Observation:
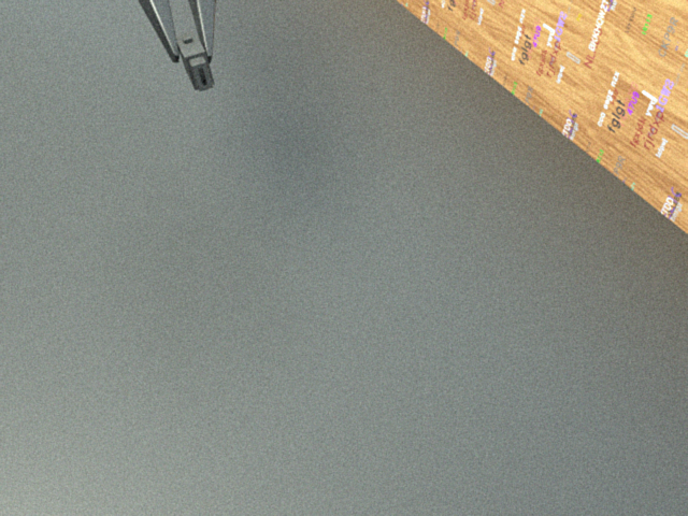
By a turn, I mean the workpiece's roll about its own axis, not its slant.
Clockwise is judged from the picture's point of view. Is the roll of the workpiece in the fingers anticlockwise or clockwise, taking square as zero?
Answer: anticlockwise
